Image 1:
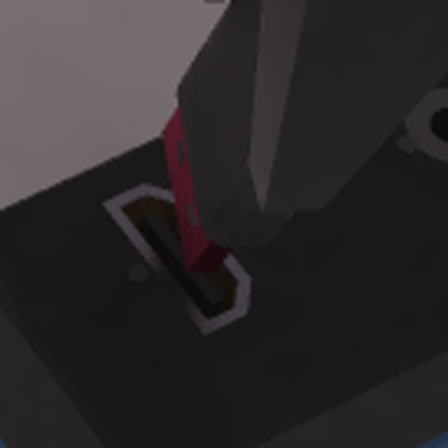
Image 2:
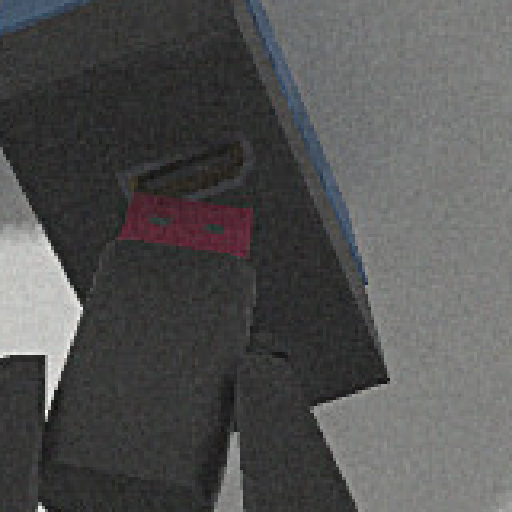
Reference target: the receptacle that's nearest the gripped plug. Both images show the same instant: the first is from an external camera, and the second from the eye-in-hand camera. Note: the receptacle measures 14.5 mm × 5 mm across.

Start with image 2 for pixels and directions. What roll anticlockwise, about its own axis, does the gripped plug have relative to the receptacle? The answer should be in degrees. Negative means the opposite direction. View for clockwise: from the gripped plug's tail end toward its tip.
-22
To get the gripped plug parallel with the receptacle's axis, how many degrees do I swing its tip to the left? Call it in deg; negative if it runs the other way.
13
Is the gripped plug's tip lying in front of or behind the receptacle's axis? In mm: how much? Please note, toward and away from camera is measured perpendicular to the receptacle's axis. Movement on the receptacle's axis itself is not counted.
0.0 mm
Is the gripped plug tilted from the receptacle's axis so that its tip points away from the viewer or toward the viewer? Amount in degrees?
toward, 4 degrees
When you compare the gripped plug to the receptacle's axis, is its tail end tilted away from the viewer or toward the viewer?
away
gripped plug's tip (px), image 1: (197,201)
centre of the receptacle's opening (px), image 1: (185,252)
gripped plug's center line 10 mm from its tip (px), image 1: (229,155)
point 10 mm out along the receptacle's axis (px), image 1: (202,189)
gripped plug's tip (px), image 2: (193,215)
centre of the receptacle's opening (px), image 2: (189,175)
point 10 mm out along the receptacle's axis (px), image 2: (193,226)
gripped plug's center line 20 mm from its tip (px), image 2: (159,349)
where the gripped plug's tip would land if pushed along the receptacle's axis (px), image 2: (190,175)
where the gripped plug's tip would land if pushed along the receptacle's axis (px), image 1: (184,251)
